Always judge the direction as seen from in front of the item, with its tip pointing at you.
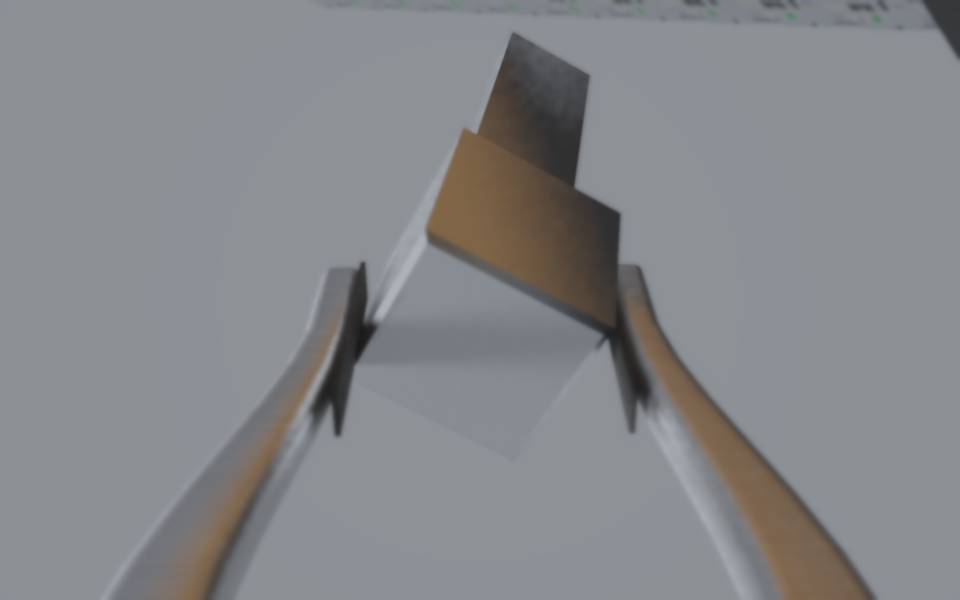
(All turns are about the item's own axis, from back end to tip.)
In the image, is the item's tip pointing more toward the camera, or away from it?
Away

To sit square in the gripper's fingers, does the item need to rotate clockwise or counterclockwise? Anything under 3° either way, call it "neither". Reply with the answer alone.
Clockwise

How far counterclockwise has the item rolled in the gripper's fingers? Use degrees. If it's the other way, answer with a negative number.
+28
